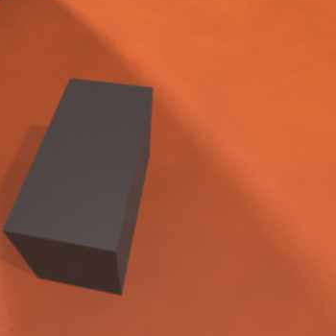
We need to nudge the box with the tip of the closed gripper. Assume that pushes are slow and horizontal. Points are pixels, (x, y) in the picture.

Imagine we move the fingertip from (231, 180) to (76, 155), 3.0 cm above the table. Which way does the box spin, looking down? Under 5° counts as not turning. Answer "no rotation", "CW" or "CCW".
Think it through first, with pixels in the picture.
In the picture, it goes mostly left.
The center of mass is at (95, 183).
The push's line passes above the center of mass.
Pushing left, above the center of mass, turns it counterclockwise.
Answer: CCW
